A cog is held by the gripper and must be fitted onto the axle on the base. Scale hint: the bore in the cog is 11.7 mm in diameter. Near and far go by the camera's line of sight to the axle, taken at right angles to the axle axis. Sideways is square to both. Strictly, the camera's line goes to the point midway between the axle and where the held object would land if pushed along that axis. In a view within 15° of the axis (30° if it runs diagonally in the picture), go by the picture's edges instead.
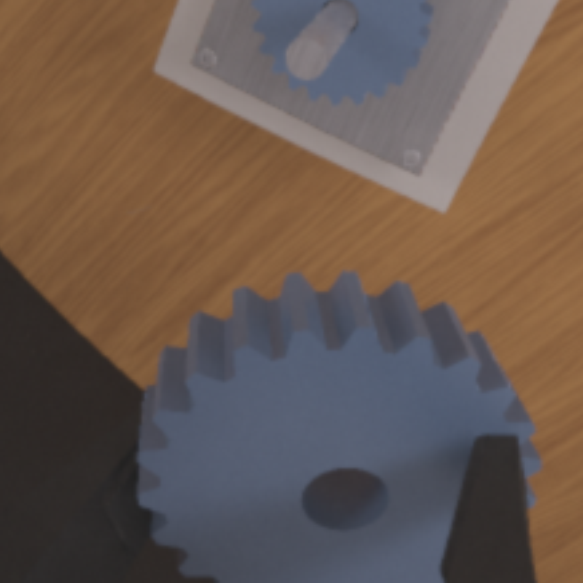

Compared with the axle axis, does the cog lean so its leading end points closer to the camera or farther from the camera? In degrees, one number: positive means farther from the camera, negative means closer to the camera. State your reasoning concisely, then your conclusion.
Leading end at (330, 435)
10 mm back along its center line: (341, 481)
If it were straight, that would be at (322, 483)
The difference has a component of 7.1 px closer to the camera
At about 4.92 px/mm, that's 7.1 / 4.92 = 1.4 mm
Its rear end leans asin(1.4 / 10) = 8° that way, so its leading end points farther from the camera
Answer: 8

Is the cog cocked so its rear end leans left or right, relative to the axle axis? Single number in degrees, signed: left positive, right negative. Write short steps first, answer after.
Leading end at (330, 435)
10 mm back along its center line: (341, 481)
If it were straight, that would be at (322, 483)
The difference has a component of 16.5 px right
At about 7.44 px/mm, that's 16.5 / 7.44 = 2.2 mm
Its rear end leans asin(2.2 / 10) = 13° that way, so its leading end points left
Answer: -13

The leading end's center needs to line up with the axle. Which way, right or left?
left

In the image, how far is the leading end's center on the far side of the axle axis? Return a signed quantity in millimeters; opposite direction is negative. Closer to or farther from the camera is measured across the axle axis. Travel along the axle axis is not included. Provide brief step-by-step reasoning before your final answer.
Leading end at (330, 435), axle at (305, 59)
Gap along the axis ≈ 95.2 mm
Pushed straight on, it lands at (390, 171)
Its miss has a component of 63.5 px farther from the camera
Scale that way ≈ 3.82 px/mm
Offset = 63.5 / 3.82 = 16.6 mm
Answer: 16.6
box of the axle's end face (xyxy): [285, 38, 326, 79]
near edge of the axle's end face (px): (314, 40)
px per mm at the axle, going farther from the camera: 4.0
